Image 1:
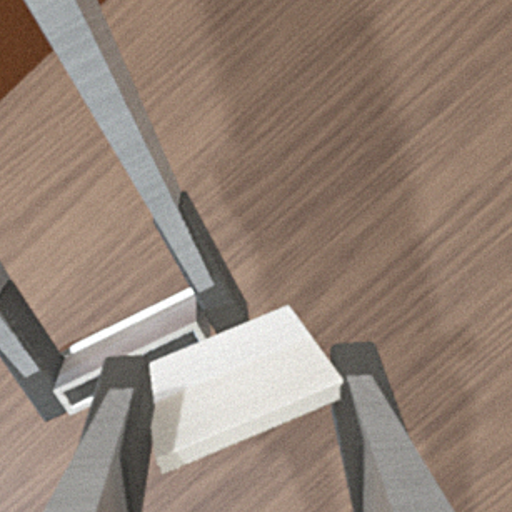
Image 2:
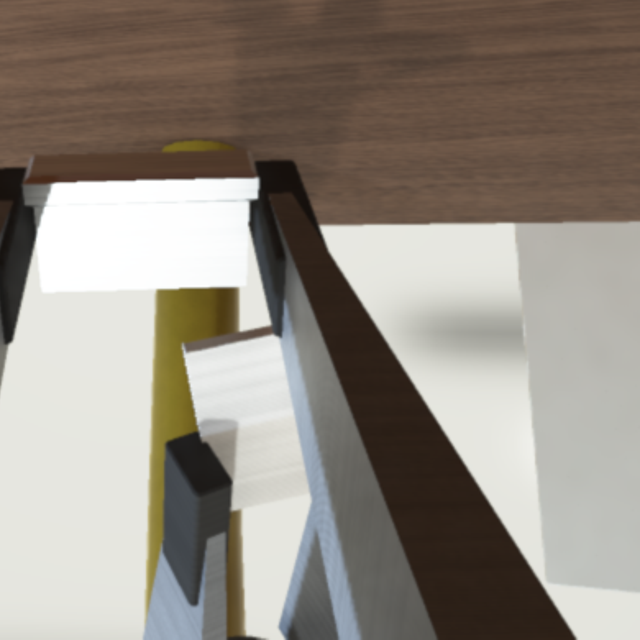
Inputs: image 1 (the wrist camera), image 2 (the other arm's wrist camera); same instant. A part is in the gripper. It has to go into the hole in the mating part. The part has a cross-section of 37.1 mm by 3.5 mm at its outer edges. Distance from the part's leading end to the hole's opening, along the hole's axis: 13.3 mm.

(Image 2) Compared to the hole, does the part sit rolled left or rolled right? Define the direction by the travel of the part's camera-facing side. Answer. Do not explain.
right
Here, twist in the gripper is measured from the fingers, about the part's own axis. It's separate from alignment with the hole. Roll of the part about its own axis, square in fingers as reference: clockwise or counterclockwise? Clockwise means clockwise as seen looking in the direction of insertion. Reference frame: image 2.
counterclockwise
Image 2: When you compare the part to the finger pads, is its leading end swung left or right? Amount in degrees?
9 deg left
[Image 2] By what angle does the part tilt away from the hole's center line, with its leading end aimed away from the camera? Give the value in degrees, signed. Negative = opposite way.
1
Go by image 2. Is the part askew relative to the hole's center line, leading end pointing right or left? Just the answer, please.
left
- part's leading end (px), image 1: (218,341)
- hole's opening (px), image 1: (131,369)
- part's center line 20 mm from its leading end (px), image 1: (230,372)
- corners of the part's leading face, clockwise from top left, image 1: (143,365), (288,305), (293,318), (149,378)
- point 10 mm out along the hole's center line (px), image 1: (128,387)
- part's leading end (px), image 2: (267,330)
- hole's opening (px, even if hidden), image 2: (144,276)
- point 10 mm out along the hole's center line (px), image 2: (145,315)
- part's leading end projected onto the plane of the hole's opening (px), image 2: (270,279)
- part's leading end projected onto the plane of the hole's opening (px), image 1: (217,319)
